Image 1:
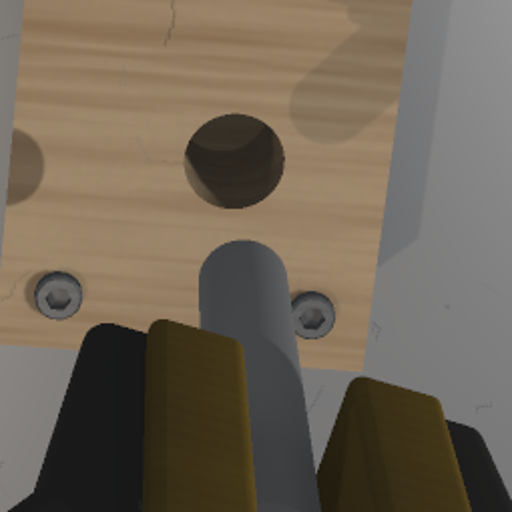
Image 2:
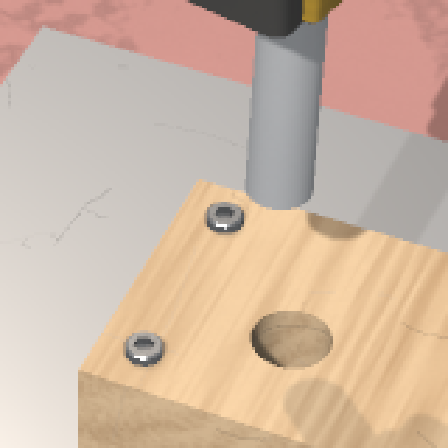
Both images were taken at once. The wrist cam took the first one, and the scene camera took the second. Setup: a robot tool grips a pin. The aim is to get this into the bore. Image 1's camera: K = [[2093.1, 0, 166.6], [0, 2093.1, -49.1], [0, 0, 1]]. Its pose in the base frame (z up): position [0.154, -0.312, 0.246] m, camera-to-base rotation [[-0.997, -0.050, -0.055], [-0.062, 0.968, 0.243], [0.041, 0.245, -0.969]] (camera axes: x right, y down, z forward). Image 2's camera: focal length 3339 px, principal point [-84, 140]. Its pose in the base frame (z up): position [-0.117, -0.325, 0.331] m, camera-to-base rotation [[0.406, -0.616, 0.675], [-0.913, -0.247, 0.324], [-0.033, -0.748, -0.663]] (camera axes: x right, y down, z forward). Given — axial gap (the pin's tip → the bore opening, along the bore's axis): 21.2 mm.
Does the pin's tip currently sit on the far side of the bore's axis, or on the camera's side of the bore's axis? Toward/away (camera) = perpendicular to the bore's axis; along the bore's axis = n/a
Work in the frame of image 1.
Far side

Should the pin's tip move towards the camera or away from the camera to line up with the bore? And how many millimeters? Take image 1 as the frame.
2.3 mm towards

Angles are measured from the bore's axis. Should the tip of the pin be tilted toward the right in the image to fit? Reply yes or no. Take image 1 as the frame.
no

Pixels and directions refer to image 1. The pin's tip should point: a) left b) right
a

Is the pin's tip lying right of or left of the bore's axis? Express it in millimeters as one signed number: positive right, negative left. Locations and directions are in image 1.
-1.3
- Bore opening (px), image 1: [234, 161]
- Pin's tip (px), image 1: [243, 281]
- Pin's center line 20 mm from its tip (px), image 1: [252, 390]
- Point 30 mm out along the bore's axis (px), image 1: [262, 296]
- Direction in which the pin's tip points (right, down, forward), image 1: [0.00, -0.24, 0.97]
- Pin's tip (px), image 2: [279, 188]
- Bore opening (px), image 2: [291, 339]
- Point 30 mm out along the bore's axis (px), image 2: [303, 137]
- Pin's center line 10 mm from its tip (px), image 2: [284, 115]
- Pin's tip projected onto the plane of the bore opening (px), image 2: [271, 329]
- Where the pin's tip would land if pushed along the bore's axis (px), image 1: [225, 188]

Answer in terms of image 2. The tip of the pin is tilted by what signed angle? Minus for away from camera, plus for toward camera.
+2.2°

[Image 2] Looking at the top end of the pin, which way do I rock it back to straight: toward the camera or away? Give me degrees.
Toward the camera, 2.2°
